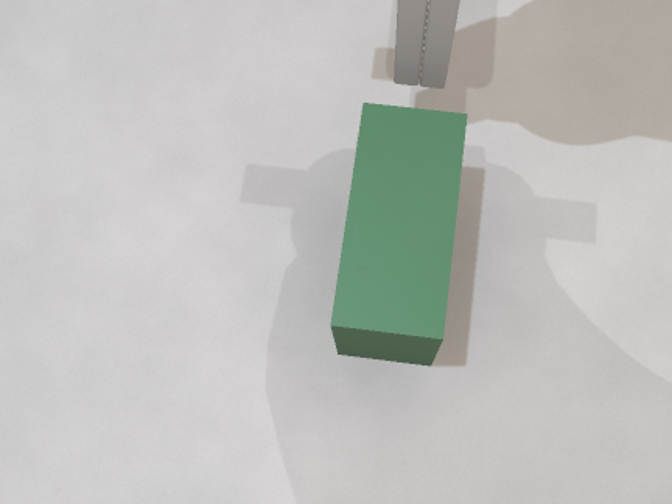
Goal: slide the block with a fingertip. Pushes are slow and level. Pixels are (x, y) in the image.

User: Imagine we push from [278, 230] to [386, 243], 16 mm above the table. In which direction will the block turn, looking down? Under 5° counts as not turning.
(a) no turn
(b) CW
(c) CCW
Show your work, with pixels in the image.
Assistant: In the image, it goes mostly right.
The center of mass is at [398, 241].
The push's line passes through the center of mass.
Pushing right, through the center of mass, slides it with almost no turn.
Answer: a
